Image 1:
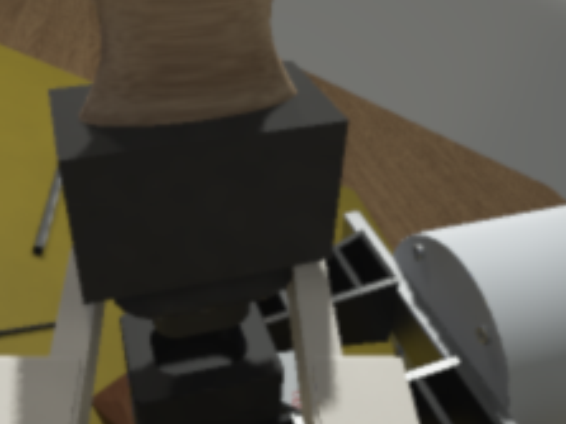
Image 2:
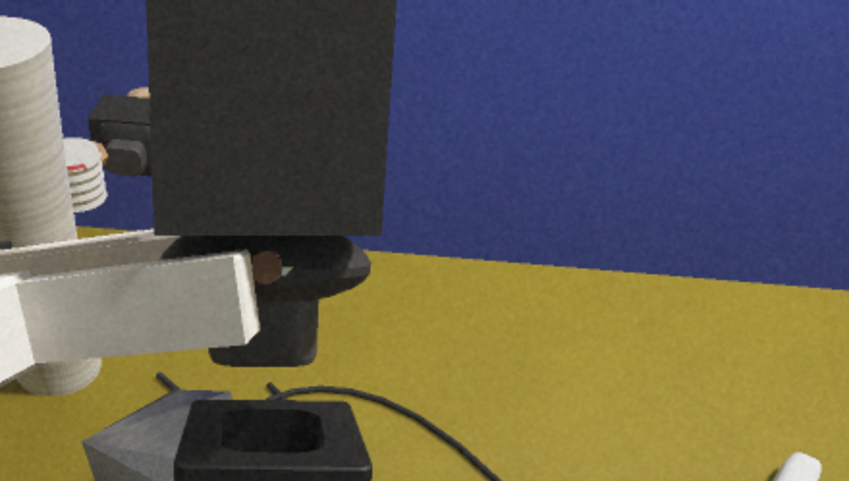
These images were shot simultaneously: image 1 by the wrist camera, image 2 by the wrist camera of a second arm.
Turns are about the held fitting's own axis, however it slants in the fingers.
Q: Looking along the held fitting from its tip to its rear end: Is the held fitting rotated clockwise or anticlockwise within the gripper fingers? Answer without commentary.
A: Clockwise
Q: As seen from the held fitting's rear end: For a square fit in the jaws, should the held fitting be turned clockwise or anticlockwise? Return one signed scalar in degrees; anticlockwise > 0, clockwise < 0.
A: -14
